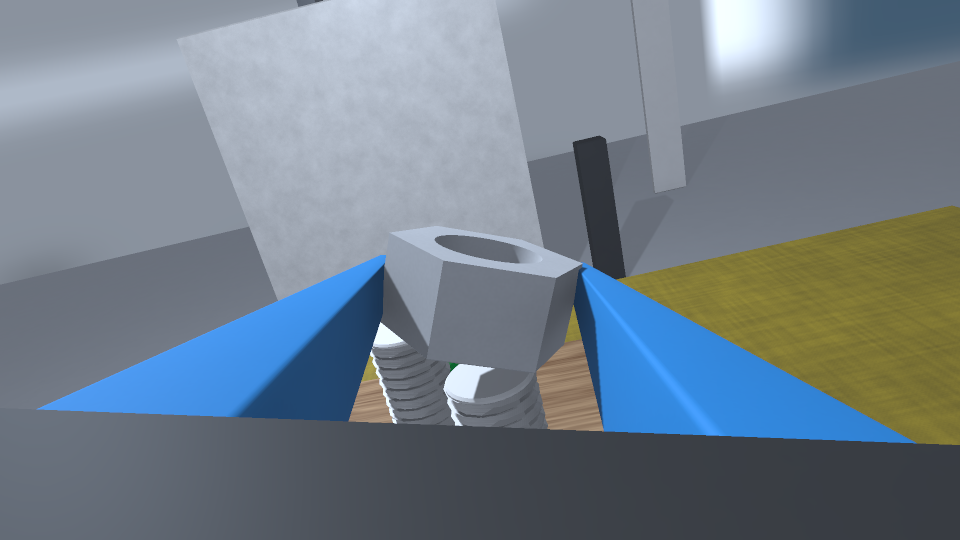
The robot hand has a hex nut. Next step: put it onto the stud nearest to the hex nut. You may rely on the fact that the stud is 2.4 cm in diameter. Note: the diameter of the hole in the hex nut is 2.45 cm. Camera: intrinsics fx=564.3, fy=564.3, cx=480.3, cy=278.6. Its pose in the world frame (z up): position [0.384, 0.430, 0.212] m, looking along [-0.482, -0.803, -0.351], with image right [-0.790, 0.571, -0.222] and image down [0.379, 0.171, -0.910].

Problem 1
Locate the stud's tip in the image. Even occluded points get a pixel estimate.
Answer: (488, 373)
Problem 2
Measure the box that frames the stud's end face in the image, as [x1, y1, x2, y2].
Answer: [446, 351, 530, 398]
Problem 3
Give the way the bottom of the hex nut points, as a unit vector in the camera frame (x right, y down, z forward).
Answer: [-0.18, 0.95, 0.24]
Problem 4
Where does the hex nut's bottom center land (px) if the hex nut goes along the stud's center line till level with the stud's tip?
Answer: (486, 386)
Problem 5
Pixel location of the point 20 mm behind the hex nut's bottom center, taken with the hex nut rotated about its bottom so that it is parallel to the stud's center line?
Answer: (452, 253)
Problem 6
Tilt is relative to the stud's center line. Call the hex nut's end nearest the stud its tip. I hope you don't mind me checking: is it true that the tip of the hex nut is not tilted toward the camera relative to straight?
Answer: No
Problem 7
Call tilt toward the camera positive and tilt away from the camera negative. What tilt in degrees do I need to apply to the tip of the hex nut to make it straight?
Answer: -4.5°
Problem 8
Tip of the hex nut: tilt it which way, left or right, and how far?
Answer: 23.8° to the right
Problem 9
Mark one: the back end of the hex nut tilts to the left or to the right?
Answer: right
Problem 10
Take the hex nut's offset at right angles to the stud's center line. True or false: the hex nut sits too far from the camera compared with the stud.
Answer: False
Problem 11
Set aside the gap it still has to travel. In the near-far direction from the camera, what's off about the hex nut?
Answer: It's too near the camera.
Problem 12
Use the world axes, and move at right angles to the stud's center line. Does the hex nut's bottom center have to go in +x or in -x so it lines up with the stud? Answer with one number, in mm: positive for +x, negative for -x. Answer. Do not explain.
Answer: -4.1
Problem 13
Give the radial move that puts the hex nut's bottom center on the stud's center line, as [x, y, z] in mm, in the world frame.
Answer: [-4.1, -4.7, 0.0]
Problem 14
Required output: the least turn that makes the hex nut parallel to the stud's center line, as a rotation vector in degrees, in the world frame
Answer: [8, 23, 0]
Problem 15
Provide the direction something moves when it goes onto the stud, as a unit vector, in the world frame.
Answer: [0.00, 0.00, -1.00]
